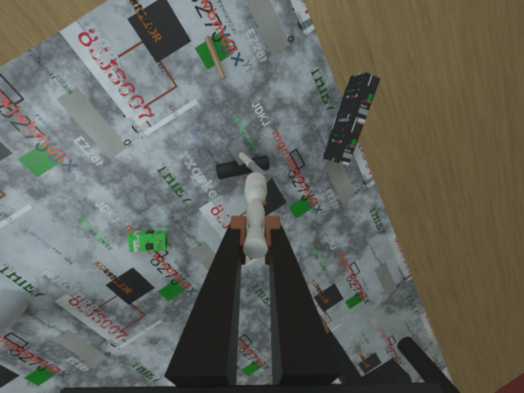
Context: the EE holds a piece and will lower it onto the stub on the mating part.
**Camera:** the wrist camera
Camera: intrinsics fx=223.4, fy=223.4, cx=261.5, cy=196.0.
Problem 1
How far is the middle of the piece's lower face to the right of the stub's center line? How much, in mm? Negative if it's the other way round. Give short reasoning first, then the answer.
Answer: Leading end at [255, 181], stub at [265, 178]
Gap along the axis ≈ 4.7 mm
Pushed straight on, it lands at [254, 180]
Its miss has a component of 10.4 px to the left
Scale that way ≈ 1.27 px/mm
Offset = 10.4 / 1.27 = 8.2 mm
Final answer: -8.2
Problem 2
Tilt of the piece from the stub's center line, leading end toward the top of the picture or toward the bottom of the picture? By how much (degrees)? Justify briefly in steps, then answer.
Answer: Leading end at [255, 181]
50 mm back along its center line: [255, 212]
If it were straight, that would be at [273, 203]
The difference has a component of 8.6 px toward the bottom of the picture
At about 1.73 px/mm, that's 8.6 / 1.73 = 5.0 mm
Its rear end leans asin(5.0 / 50) = 6° that way, so its leading end points toward the top of the picture
Final answer: Up, 6°
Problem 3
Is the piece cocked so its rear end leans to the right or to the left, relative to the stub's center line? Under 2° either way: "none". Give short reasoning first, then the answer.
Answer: Leading end at [255, 181]
50 mm back along its center line: [255, 212]
If it were straight, that would be at [273, 203]
The difference has a component of 17.0 px to the left
At about 1.81 px/mm, that's 17.0 / 1.81 = 9.4 mm
Its rear end leans asin(9.4 / 50) = 11° that way, so its leading end points to the right
Final answer: Left
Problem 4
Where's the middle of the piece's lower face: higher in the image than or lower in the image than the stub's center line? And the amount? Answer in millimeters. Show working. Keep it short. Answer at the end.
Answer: Leading end at [255, 181], stub at [265, 178]
Gap along the axis ≈ 4.7 mm
Pushed straight on, it lands at [254, 180]
Its miss has a component of 1.3 px toward the bottom of the picture
Scale that way ≈ 1.27 px/mm
Offset = 1.3 / 1.27 = 1.0 mm
Final answer: Lower, 1.0 mm
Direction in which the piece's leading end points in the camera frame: [-0.02, -0.40, 0.92]
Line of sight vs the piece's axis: 20°
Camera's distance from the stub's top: 17.3 cm
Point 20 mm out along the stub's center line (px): [271, 185]
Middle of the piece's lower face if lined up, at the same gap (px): [266, 179]
